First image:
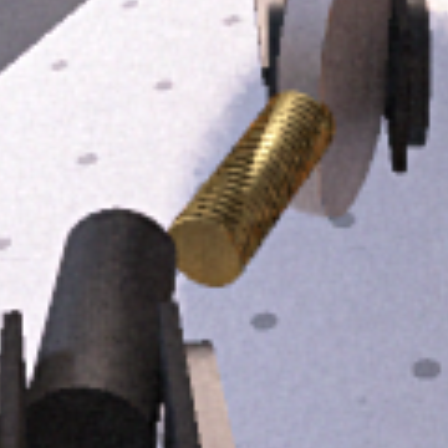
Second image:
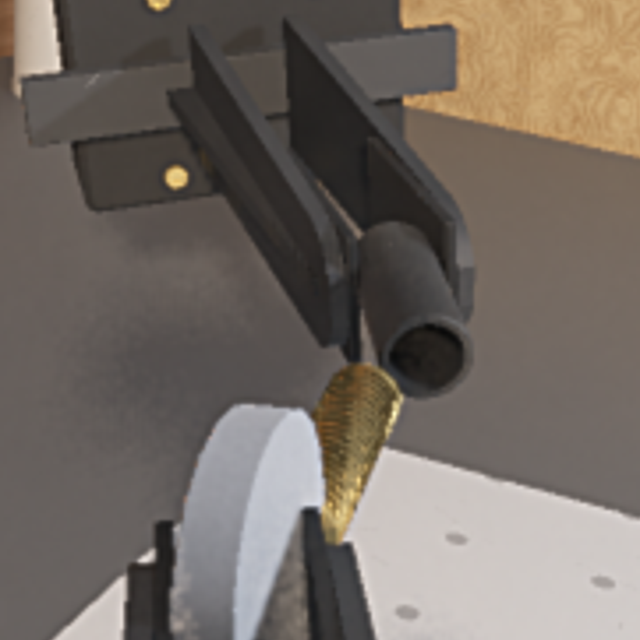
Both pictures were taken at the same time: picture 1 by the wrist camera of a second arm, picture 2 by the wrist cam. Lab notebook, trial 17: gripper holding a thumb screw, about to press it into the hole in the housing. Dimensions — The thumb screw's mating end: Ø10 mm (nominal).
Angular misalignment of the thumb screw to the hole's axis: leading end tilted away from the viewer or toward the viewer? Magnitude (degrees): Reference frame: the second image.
away, 8°

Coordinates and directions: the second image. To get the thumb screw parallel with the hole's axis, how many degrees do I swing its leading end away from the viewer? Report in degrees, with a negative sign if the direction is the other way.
-8

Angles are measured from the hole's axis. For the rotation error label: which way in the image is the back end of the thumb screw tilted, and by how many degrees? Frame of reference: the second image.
Left, 20°

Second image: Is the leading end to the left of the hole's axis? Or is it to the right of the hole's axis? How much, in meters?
left, 0.0092 m

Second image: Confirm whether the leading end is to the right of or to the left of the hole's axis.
left
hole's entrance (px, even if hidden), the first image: [120, 255]
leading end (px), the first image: [202, 253]
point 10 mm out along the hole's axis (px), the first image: [129, 207]
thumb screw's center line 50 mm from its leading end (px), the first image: [347, 59]
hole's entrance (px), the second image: [426, 358]
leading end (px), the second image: [364, 395]
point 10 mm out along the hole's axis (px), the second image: [441, 397]
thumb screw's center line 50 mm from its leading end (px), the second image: [245, 636]
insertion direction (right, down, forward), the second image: [-0.09, -0.41, 0.91]
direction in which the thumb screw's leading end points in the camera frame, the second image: [0.28, -0.37, 0.88]
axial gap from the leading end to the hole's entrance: 0.0041 m
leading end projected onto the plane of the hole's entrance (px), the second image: [360, 379]
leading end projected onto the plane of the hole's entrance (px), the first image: [200, 274]

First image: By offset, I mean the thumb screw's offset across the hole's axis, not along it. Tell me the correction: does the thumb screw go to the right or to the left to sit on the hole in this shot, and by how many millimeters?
To the left, 9.2 millimeters
